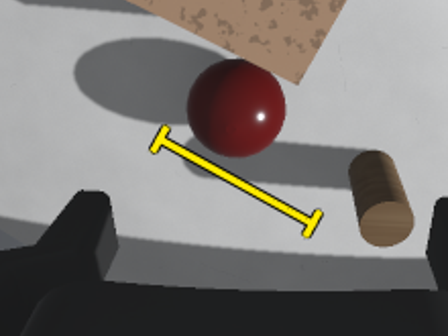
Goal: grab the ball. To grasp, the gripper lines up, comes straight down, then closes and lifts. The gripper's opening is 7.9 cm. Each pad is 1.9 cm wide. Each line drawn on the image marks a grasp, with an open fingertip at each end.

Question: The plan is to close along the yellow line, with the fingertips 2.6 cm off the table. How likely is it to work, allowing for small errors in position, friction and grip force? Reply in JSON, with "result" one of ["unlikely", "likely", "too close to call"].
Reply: {"result": "unlikely"}
